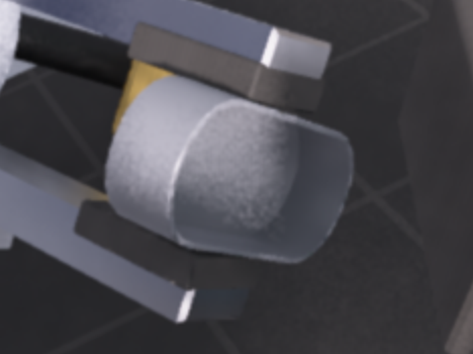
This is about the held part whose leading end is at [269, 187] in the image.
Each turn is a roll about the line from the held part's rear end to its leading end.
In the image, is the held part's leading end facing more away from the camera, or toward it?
Toward
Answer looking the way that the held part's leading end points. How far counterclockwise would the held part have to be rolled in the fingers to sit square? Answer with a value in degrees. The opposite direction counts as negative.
-5
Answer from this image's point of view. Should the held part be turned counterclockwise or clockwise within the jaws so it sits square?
Counterclockwise
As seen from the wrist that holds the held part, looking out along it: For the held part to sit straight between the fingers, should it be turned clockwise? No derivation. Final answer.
Yes
